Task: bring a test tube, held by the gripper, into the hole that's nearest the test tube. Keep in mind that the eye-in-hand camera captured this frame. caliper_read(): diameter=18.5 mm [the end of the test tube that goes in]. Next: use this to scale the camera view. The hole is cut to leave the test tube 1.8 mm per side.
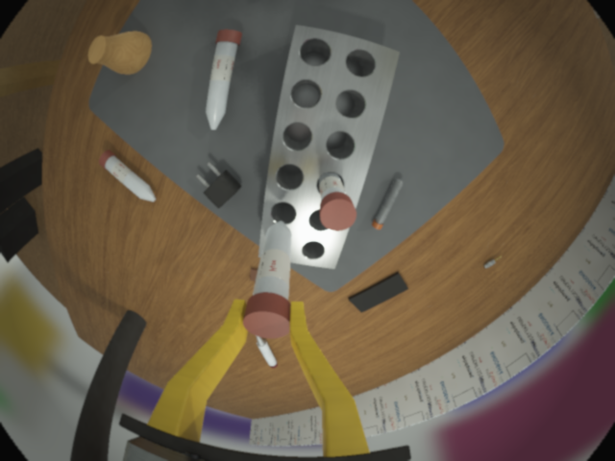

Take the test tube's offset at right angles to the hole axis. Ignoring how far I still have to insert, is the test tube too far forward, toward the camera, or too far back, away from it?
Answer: It's too far forward.
